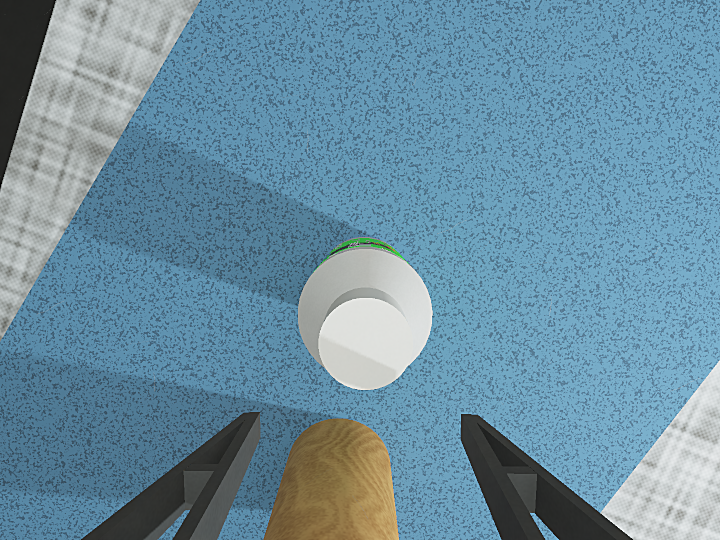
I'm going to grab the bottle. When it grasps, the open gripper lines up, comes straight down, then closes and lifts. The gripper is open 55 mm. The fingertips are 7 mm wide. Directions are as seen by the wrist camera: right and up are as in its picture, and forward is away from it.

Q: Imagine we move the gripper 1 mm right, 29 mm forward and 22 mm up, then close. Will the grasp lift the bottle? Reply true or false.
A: true

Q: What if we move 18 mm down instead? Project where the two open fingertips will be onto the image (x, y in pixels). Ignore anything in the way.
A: [260, 489] and [460, 491]
